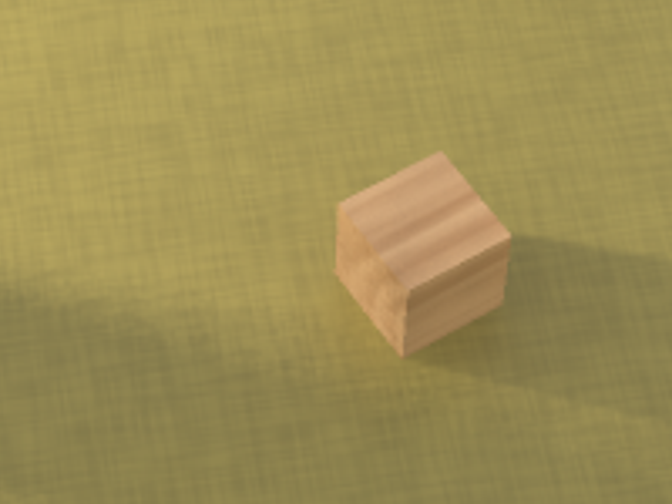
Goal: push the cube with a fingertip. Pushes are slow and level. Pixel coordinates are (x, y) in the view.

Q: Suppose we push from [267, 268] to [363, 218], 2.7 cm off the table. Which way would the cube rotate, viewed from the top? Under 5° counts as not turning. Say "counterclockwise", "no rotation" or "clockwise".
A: clockwise
